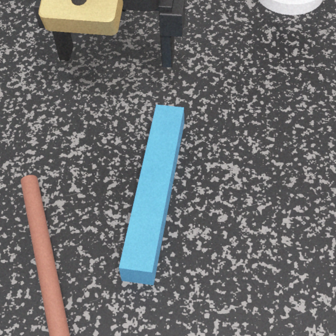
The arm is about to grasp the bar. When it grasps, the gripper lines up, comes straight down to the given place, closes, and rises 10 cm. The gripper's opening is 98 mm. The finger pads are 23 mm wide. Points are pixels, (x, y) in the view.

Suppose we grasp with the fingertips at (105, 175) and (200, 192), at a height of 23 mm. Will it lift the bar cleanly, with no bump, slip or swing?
Yes.
